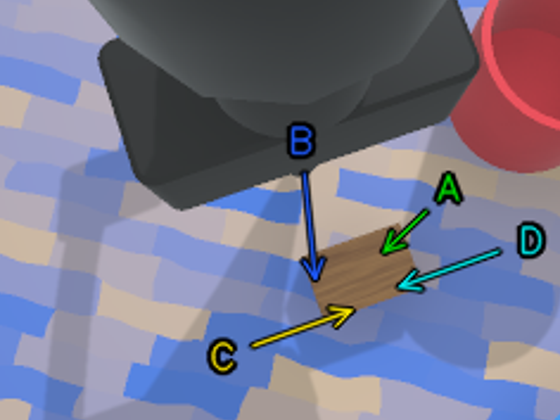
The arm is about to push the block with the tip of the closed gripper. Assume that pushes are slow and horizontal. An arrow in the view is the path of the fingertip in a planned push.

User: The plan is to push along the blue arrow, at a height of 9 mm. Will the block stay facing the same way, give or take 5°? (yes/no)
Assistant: no
